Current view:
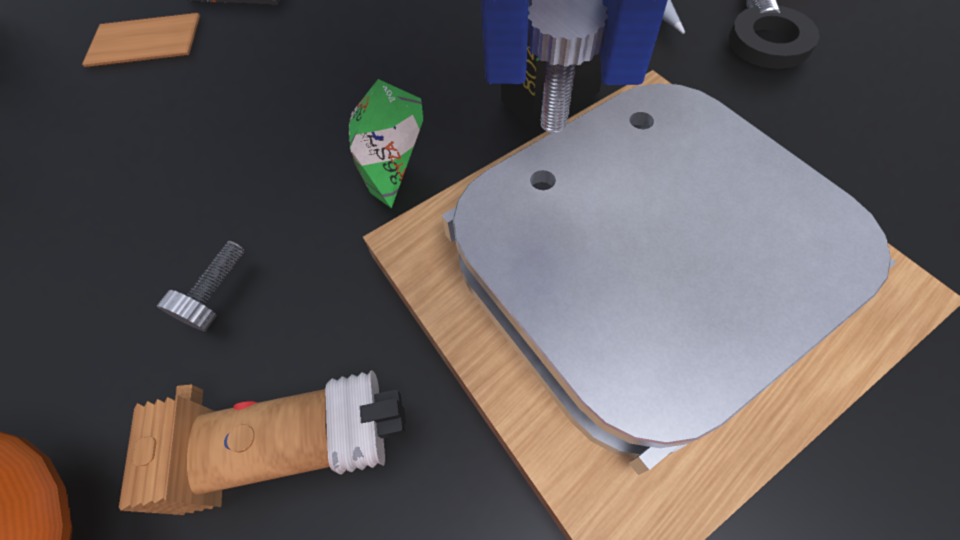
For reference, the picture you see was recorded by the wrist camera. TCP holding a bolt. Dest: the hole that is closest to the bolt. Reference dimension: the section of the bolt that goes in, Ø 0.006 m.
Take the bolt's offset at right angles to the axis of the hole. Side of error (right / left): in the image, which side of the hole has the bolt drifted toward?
Right
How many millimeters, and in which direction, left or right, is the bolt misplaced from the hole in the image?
1 mm, right
